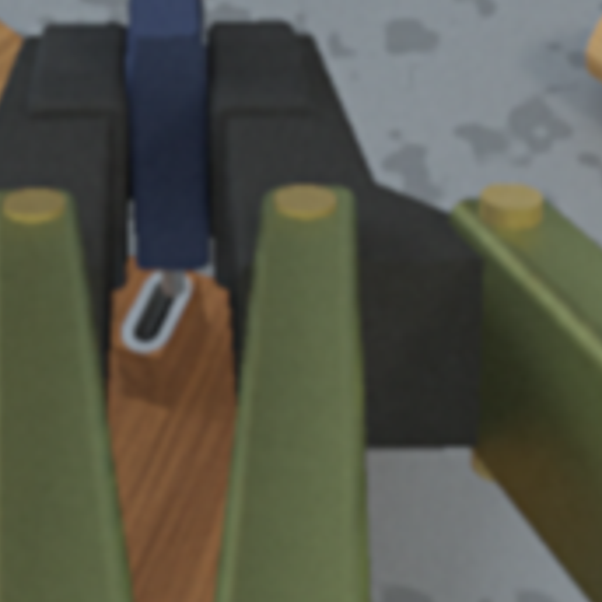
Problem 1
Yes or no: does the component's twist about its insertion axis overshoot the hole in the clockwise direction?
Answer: No

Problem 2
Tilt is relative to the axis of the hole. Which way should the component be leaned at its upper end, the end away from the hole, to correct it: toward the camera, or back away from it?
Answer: Toward the camera

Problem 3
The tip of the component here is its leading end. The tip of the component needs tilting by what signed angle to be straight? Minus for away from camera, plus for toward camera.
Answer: -2°

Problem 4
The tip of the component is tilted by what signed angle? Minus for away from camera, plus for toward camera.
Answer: +2°

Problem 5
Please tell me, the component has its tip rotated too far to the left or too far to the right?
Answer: Too far to the left.

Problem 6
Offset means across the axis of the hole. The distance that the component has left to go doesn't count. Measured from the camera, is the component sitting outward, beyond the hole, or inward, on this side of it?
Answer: Inward

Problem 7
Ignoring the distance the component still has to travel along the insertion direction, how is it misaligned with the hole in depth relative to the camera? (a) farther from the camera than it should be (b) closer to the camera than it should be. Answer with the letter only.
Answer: b

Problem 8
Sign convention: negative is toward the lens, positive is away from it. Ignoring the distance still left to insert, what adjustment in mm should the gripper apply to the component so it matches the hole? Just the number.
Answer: 5.8

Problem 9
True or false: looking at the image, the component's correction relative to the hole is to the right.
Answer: False
